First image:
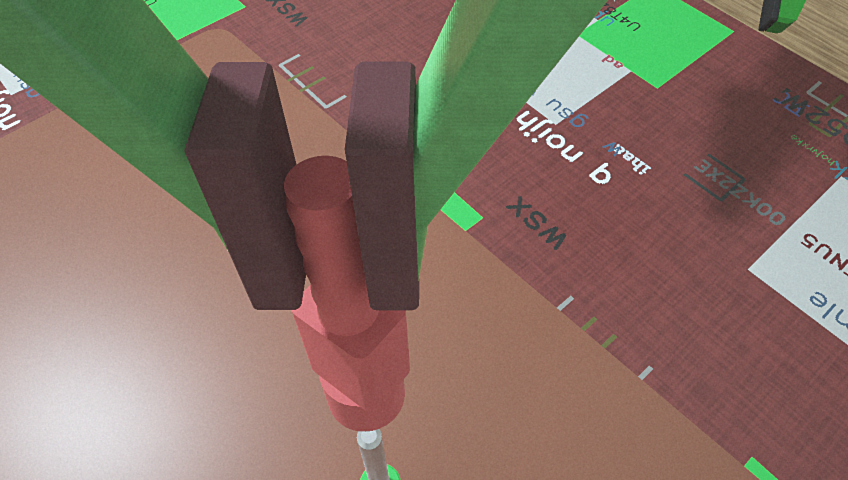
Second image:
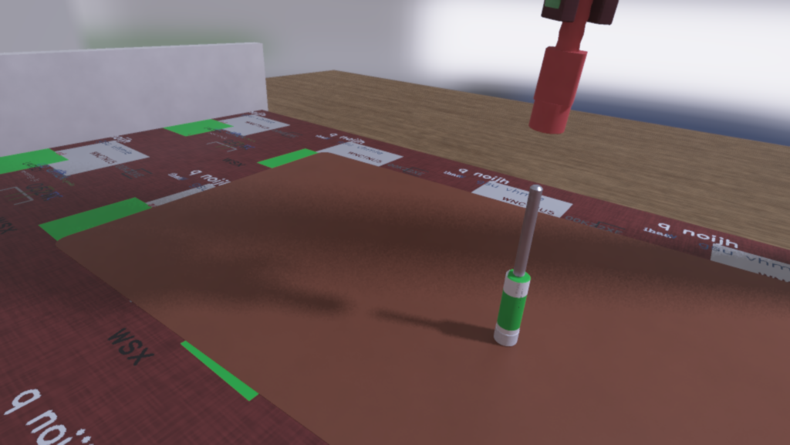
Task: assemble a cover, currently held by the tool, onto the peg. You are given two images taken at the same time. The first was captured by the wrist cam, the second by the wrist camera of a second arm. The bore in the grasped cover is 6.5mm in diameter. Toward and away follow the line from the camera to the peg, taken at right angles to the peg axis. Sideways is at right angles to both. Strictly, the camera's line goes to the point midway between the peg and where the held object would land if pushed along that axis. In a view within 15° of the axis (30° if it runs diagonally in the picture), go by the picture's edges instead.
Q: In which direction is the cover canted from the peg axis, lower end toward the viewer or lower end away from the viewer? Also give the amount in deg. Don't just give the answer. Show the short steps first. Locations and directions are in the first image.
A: Lower end at [366, 394]
50 mm back along its center line: [334, 245]
If it were straight, that would be at [340, 266]
The difference has a component of 22.5 px away from the viewer
At about 6.17 px/mm, that's 22.5 / 6.17 = 3.6 mm
Its top leans asin(3.6 / 50) = 4° that way, so its lower end points toward the viewer
Final answer: toward, 4°

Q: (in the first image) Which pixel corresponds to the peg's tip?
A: [368, 435]

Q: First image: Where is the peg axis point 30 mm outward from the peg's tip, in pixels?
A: [358, 391]

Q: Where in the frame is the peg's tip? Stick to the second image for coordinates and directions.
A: [536, 185]

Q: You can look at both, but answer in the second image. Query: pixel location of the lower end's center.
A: [546, 128]

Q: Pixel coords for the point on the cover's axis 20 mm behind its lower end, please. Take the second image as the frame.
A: [558, 82]

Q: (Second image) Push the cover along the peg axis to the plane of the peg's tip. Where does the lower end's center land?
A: [534, 186]

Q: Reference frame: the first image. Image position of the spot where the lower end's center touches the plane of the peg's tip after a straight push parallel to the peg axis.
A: [374, 435]
